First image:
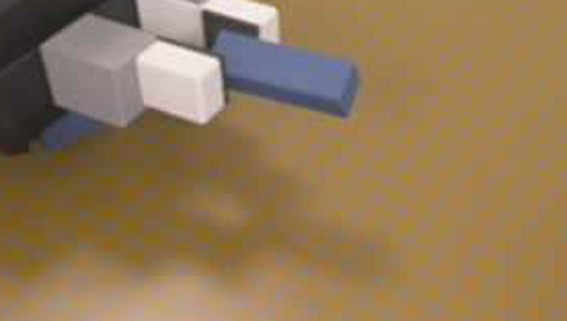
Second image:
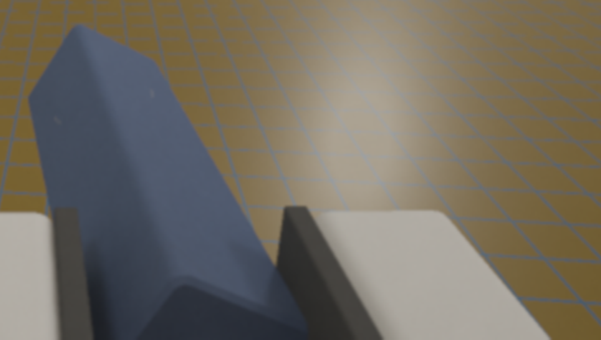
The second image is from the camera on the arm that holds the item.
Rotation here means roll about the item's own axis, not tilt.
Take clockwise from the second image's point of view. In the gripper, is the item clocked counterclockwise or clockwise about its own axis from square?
Clockwise
